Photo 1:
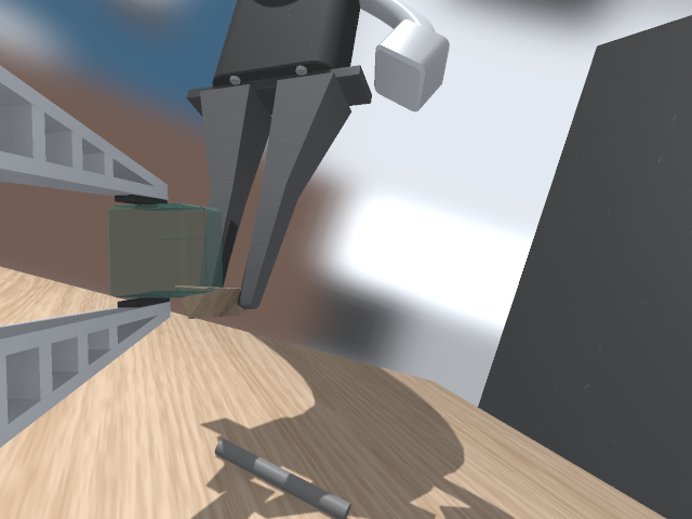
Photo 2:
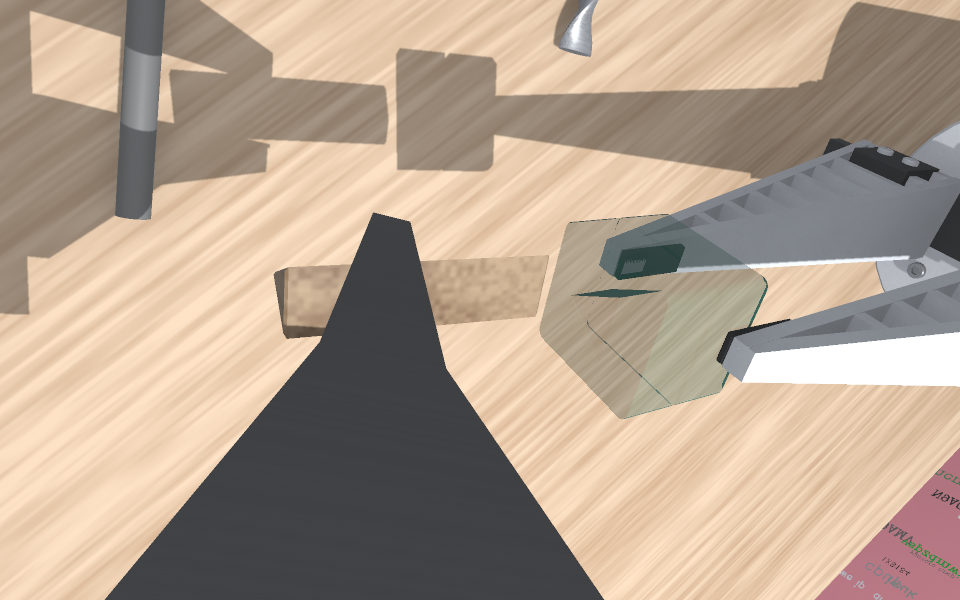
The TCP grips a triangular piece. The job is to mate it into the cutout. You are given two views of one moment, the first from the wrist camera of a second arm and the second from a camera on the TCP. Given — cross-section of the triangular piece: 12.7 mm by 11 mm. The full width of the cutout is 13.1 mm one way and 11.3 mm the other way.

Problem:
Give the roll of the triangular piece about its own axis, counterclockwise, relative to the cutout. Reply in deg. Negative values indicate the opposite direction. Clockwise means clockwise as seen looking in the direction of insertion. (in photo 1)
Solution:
+4

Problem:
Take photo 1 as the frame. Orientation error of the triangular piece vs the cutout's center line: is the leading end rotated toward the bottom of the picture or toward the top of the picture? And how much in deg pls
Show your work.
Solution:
Leading end at (189, 297)
30 mm back along its center line: (228, 297)
If it were straight, that would be at (228, 289)
The difference has a component of 7.6 px toward the bottom of the picture
At about 2.54 px/mm, that's 7.6 / 2.54 = 3.0 mm
Its back end leans asin(3.0 / 30) = 6° that way, so its leading end points toward the top of the picture
So: 6° up

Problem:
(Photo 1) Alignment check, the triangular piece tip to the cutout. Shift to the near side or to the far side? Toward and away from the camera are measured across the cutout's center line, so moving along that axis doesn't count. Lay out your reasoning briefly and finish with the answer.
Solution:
Photo 1: leading end at (189, 297), cutout at (187, 250)
Photo 2: leading end at (534, 277), cutout at (595, 318)
Let g be the gap along the axis, d the offset away from photo 1's camera, and s the offset downward in photo 1
s ≈ 15.6 mm
In photo 1 it looks 0.4 mm out along the axis: 0.49 g - 0.87 d + 0.08 s = 0.4
In photo 2 it looks 9.6 mm out along the axis: 0.78 g + 0.44 d + 0.44 s = 9.6
Solving: g = 2.2 mm, d = 2.2 mm
So: Near side
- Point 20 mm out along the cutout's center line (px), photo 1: (215, 250)
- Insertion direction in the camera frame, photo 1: [-0.21, 0.03, -0.98]
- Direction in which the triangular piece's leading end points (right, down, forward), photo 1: [-0.21, -0.07, -0.97]
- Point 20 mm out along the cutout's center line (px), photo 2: (496, 335)
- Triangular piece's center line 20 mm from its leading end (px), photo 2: (434, 283)
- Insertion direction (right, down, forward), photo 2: [0.86, -0.12, 0.49]
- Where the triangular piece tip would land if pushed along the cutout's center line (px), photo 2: (544, 276)
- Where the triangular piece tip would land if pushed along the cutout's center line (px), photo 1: (186, 297)

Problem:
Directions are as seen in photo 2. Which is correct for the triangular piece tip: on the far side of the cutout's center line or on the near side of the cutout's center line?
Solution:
Far side

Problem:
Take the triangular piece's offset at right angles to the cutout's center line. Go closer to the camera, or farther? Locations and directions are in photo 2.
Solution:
Closer.
